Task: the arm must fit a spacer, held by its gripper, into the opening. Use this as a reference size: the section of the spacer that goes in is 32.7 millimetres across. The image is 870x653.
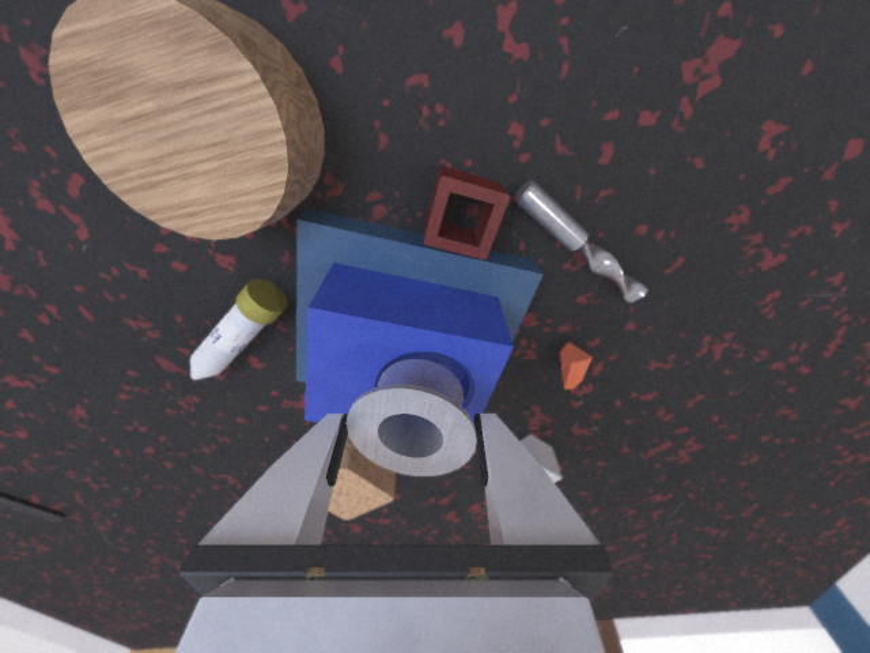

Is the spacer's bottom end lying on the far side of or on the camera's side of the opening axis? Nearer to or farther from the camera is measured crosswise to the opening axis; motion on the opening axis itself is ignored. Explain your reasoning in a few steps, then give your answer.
Leading end at [420, 392], opening at [424, 390]
Gap along the axis ≈ 4.2 mm
Pushed straight in, it lands at [420, 384]
Its miss has a component of 5.7 px towards the camera
Scale that way ≈ 1.81 px/mm
Offset = 5.7 / 1.81 = 3.1 mm
Answer: camera's side
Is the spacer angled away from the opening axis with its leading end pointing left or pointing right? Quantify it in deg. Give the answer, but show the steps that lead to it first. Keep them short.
Leading end at [420, 392]
20 mm back along its center line: [410, 434]
If it were straight, that would be at [418, 435]
The difference has a component of 7.7 px left
At about 2.96 px/mm, that's 7.7 / 2.96 = 2.6 mm
Its rear end leans asin(2.6 / 20) = 7° that way, so its leading end points right
Answer: right, 7°
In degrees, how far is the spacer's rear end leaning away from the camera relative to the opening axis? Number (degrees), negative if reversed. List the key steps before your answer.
Leading end at [420, 392]
20 mm back along its center line: [410, 434]
If it were straight, that would be at [418, 435]
The difference has a component of 0.5 px towards the camera
At about 1.89 px/mm, that's 0.5 / 1.89 = 0.3 mm
Its rear end leans asin(0.3 / 20) = 1° that way, so its leading end points away from the camera
Answer: -1
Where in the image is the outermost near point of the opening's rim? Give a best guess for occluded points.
[426, 355]
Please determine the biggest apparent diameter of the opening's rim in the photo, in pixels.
90 px
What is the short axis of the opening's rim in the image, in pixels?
64 px
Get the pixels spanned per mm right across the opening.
2.5
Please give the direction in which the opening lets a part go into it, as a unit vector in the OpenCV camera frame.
[0.00, -0.57, 0.82]
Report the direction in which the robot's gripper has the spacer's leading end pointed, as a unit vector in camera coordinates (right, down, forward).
[0.13, -0.55, 0.82]
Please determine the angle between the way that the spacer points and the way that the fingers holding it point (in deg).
7°
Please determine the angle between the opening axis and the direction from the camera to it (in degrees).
45°
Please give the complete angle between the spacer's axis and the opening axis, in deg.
7°
